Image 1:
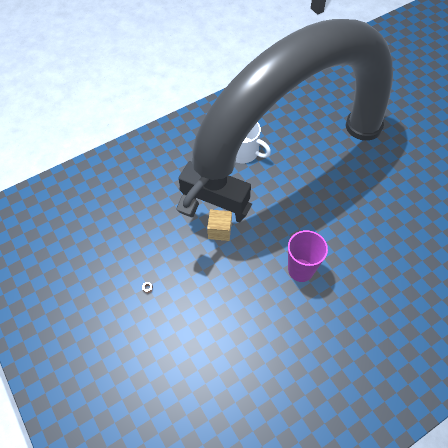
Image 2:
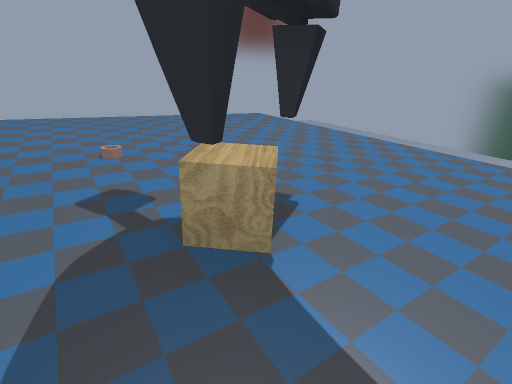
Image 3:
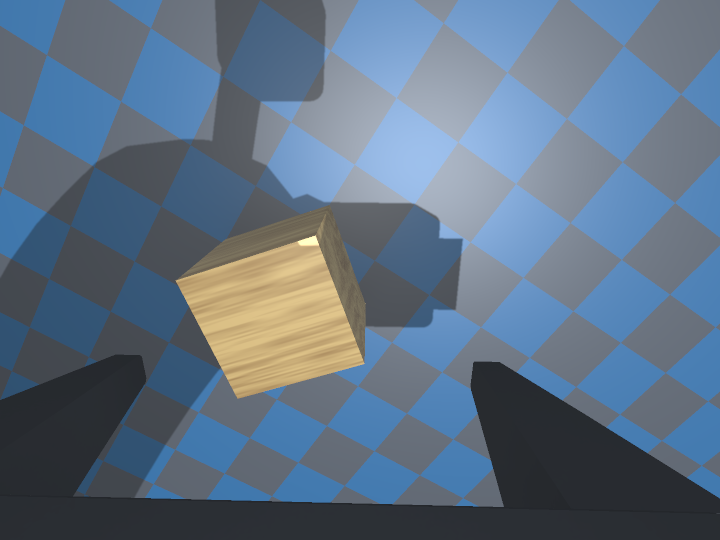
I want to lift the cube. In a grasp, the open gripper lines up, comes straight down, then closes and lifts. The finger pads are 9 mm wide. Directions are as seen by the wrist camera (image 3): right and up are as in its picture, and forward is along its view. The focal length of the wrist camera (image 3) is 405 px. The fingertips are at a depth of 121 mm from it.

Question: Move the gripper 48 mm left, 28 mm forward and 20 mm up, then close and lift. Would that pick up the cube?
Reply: No
